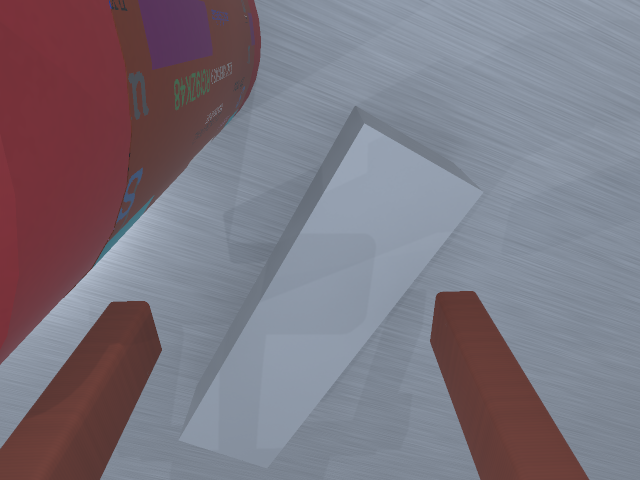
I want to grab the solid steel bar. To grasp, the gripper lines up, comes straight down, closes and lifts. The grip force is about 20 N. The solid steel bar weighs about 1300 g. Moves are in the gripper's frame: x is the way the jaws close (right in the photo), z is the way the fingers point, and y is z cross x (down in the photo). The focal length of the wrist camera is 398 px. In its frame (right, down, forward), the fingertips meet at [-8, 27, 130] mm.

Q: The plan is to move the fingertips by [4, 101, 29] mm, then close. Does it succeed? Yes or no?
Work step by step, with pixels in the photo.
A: Open fingertips: [227, 444] and [404, 439]
Their height above the table: 5 mm
Way in: clear.
Between the pads: nothing. They close 5 mm to the side of it.
Answer: No

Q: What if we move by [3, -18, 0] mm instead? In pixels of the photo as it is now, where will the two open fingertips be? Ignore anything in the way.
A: [153, 280] and [449, 271]

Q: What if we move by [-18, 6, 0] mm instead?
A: [107, 343] and [376, 335]

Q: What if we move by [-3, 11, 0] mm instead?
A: [155, 352] and [420, 344]

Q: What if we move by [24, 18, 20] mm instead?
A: [245, 328] and [475, 321]
